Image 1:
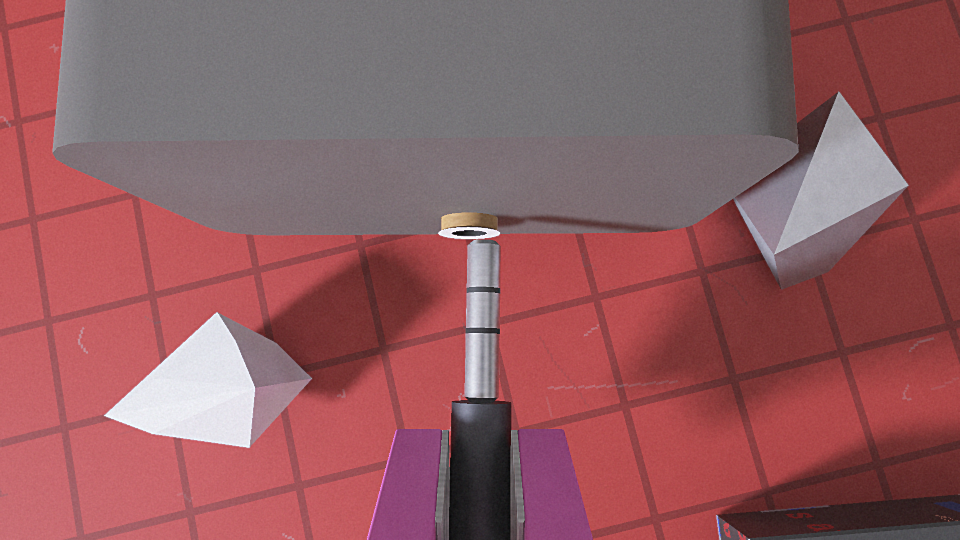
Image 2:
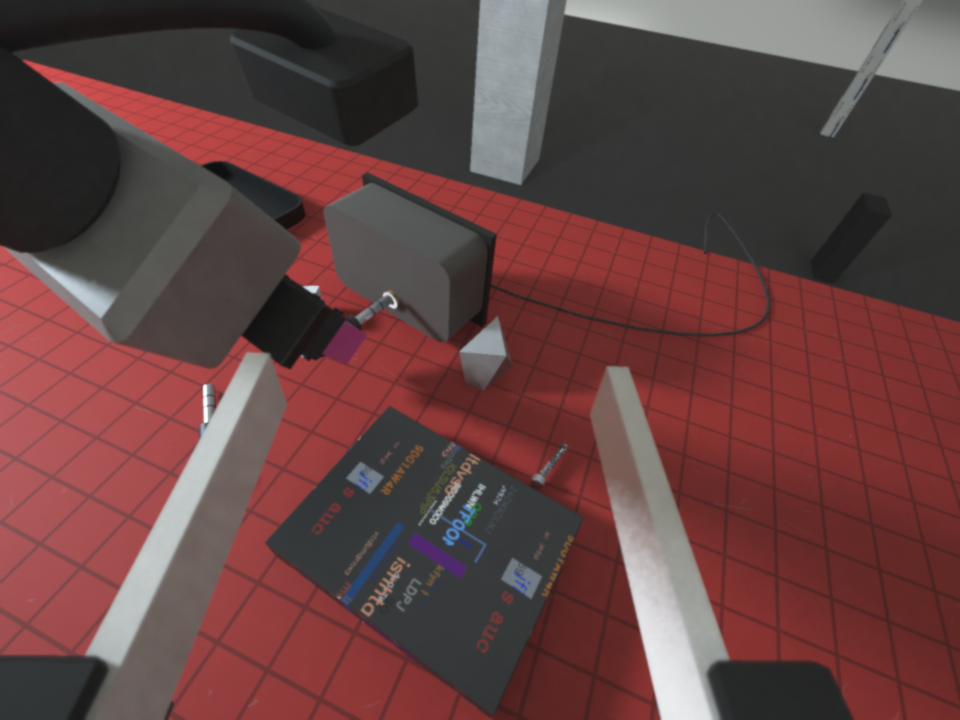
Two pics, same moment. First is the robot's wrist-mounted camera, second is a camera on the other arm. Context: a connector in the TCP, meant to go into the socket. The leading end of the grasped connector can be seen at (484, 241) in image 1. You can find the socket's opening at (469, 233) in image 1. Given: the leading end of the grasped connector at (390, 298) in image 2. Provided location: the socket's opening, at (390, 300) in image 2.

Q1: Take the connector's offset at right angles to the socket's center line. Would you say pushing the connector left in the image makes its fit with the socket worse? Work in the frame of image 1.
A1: No
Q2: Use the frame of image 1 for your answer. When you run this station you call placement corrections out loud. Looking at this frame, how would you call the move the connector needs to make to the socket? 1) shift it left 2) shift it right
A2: 1
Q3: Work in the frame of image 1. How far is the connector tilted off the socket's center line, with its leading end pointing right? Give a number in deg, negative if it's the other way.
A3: 1
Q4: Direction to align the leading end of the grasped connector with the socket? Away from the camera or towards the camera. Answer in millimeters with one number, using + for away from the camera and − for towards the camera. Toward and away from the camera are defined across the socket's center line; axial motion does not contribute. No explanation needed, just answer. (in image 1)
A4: 6
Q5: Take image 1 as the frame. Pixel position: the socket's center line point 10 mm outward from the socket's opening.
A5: (469, 283)
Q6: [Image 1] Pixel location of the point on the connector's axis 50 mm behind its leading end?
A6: (479, 515)
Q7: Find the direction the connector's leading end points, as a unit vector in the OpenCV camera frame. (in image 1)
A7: [0.02, -0.99, 0.13]
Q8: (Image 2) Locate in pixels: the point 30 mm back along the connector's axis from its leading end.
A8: (355, 323)
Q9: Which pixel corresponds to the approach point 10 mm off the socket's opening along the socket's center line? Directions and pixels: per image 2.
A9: (379, 308)
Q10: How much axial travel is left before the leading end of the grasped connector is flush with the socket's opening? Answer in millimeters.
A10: 3 mm
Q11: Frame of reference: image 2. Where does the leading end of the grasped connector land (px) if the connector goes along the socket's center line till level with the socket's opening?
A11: (393, 296)
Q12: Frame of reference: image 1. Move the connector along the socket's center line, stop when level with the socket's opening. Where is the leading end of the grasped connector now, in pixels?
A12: (484, 227)
